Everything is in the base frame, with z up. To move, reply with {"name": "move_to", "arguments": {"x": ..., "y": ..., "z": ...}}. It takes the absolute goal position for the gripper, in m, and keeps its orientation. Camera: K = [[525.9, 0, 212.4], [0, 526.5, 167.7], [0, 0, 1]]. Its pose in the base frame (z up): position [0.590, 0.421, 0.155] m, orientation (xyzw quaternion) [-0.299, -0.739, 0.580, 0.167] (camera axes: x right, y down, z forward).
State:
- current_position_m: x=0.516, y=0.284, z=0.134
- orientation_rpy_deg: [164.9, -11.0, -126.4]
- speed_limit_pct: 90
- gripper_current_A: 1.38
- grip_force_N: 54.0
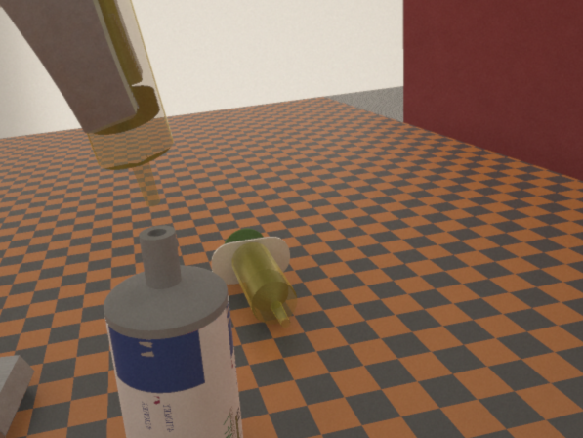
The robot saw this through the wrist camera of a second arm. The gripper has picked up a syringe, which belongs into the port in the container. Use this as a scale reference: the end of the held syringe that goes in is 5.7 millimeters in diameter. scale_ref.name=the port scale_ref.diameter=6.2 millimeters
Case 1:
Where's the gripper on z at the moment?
0.134

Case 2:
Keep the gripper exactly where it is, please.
{"name": "move_to", "arguments": {"x": 0.516, "y": 0.284, "z": 0.134}}

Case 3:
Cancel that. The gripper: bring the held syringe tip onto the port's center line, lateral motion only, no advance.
{"name": "move_to", "arguments": {"x": 0.517, "y": 0.285, "z": 0.134}}
